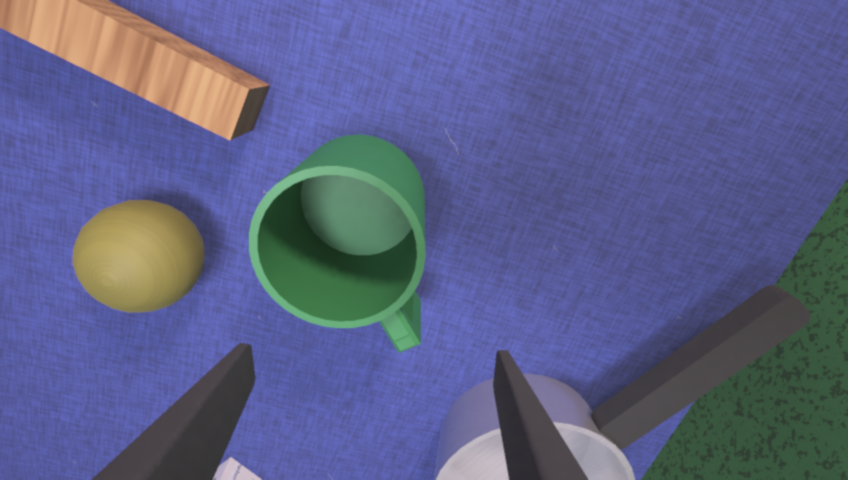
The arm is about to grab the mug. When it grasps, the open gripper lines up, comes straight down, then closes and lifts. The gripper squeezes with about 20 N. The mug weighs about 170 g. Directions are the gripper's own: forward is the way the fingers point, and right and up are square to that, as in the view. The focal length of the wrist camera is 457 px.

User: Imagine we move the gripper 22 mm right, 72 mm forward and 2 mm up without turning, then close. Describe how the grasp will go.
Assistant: The fingers miss it, and close on air.

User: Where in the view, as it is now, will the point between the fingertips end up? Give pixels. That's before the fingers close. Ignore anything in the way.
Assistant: (446, 249)

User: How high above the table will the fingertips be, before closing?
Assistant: 82 mm

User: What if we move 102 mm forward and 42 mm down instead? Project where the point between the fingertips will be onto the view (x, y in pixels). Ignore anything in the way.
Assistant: (395, 306)

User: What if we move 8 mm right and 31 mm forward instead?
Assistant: (410, 304)
